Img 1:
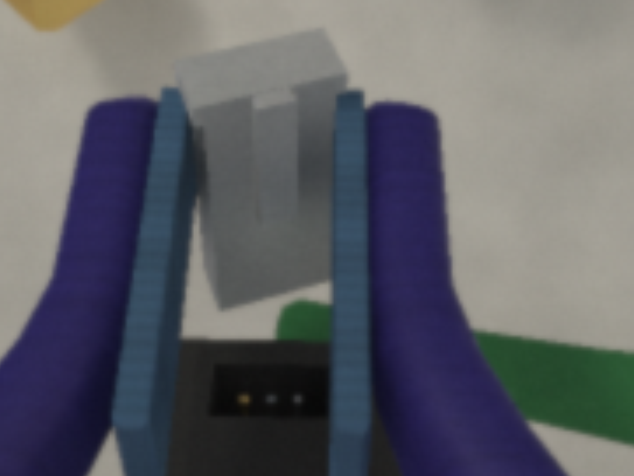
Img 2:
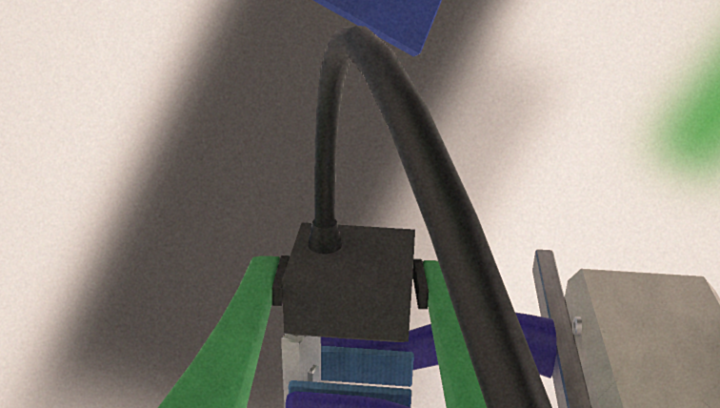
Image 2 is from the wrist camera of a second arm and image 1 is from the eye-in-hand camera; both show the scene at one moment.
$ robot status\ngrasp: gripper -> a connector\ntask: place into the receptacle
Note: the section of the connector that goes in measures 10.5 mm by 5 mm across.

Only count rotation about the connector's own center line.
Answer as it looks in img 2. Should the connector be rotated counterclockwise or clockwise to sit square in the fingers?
Counterclockwise
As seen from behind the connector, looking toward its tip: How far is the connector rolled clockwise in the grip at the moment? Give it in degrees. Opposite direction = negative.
-20
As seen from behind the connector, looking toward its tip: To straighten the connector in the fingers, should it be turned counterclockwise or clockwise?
Clockwise
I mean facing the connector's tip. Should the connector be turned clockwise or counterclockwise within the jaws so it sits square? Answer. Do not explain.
Counterclockwise
